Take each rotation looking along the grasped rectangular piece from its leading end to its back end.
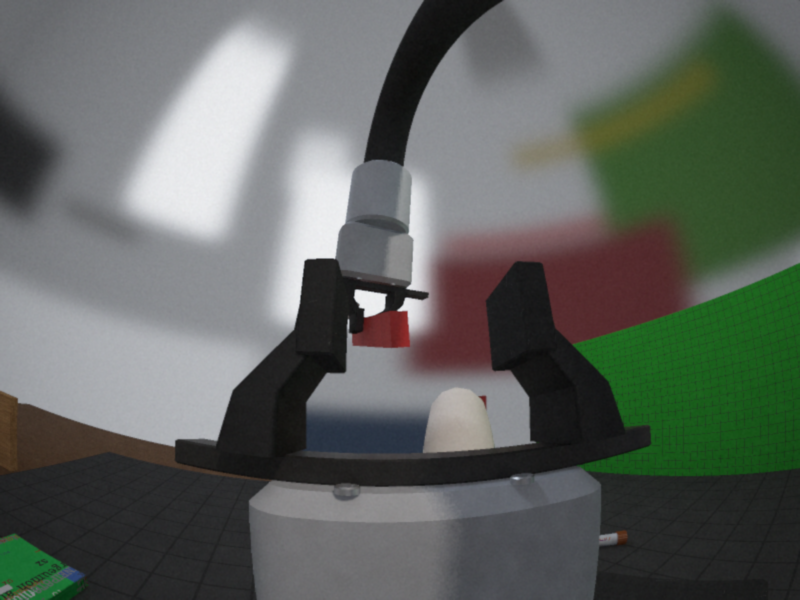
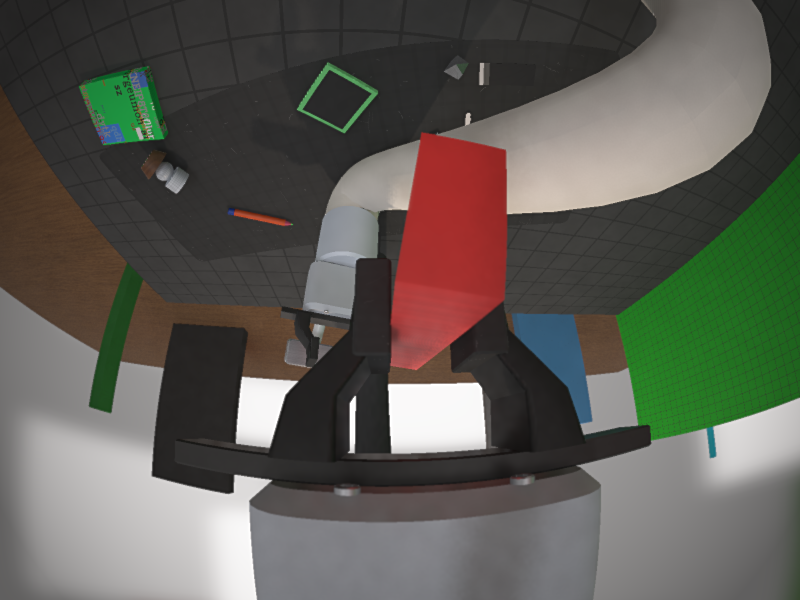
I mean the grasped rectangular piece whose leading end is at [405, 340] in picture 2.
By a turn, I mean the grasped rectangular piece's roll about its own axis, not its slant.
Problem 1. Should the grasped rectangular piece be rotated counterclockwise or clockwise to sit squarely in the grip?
clockwise
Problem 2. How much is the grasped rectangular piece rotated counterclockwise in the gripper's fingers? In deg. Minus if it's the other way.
10
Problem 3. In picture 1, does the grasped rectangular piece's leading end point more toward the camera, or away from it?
toward
